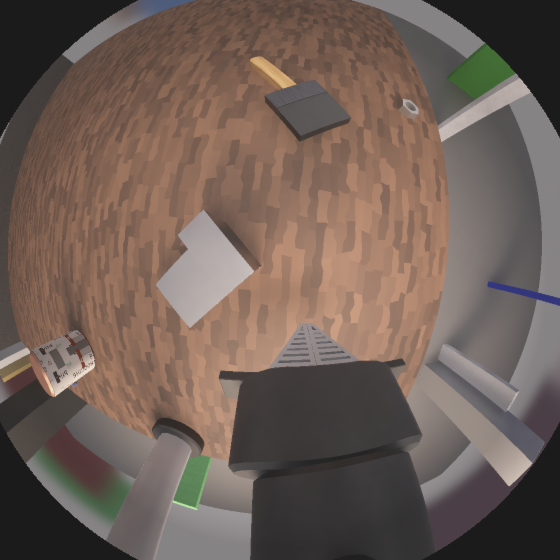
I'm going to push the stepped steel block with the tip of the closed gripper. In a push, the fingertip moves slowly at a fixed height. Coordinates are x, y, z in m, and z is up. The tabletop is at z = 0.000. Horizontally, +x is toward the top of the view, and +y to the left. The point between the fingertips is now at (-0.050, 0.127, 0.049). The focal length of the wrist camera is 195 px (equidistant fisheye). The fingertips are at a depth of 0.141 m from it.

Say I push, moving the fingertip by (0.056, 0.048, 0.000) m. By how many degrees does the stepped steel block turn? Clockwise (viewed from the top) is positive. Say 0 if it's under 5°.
-19

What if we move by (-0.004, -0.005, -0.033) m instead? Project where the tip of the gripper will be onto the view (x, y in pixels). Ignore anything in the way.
(306, 317)
